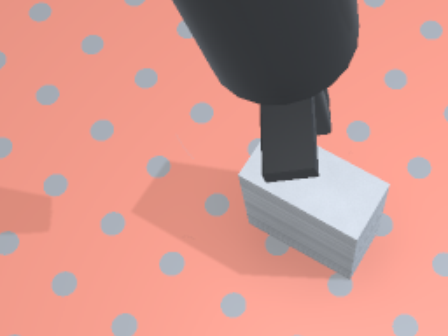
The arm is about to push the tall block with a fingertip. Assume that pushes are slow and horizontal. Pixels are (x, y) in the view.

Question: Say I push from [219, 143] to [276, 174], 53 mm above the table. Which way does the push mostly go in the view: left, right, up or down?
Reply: right

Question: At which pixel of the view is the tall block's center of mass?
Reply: [313, 205]

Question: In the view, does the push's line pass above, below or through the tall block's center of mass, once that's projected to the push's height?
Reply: Through it

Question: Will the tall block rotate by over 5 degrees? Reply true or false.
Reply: false
